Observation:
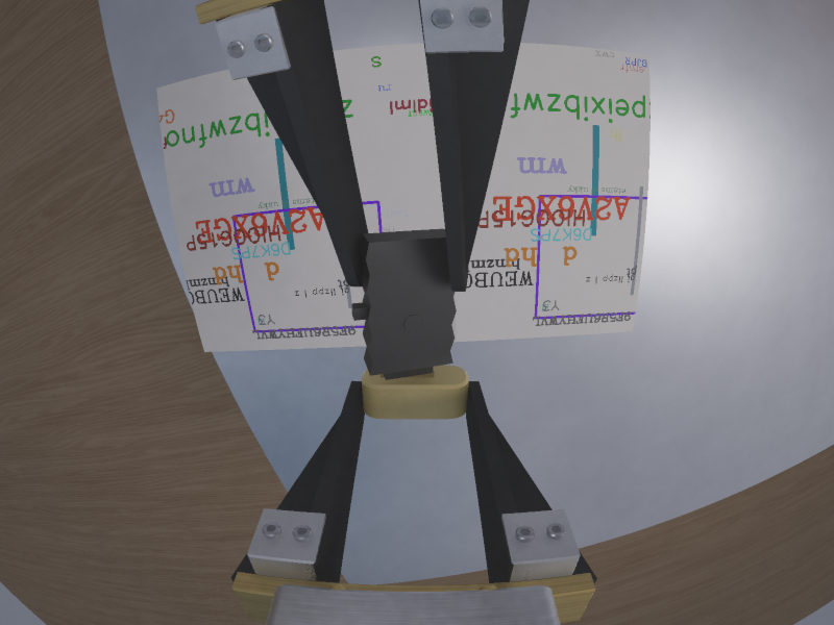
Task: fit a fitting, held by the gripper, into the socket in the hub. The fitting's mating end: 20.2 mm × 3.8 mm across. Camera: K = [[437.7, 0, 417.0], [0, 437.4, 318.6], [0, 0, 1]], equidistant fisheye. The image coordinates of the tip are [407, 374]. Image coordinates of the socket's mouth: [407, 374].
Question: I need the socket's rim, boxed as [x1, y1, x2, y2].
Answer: [380, 370, 434, 377]
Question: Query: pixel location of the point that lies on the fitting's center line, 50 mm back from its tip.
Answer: [408, 255]
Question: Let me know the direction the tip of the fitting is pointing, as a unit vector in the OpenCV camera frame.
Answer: [-0.02, 0.90, 0.44]
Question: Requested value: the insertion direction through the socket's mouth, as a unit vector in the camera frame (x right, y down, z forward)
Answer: [0.00, 0.92, 0.39]
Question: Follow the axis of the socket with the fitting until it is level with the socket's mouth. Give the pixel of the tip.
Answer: [408, 378]
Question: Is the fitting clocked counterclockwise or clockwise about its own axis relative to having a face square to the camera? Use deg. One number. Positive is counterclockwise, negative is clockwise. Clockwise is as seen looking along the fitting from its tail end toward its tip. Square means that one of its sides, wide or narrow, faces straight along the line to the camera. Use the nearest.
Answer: 16
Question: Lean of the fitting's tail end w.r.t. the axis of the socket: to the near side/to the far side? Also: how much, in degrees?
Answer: near side, 3 deg
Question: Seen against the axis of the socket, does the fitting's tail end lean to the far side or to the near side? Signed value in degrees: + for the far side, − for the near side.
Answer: -3
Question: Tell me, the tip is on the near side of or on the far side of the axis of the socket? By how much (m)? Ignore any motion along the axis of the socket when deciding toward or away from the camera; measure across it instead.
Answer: near side, 0.0031 m
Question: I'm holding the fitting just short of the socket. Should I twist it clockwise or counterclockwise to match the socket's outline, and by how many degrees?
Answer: Clockwise, 17 degrees.
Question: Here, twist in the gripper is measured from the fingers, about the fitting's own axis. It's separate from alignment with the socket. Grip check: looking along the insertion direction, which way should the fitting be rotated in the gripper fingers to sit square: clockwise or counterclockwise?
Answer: Clockwise
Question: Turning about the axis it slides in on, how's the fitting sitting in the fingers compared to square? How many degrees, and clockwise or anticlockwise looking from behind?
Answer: 29 degrees anticlockwise
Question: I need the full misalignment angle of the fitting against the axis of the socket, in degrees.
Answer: 3 deg
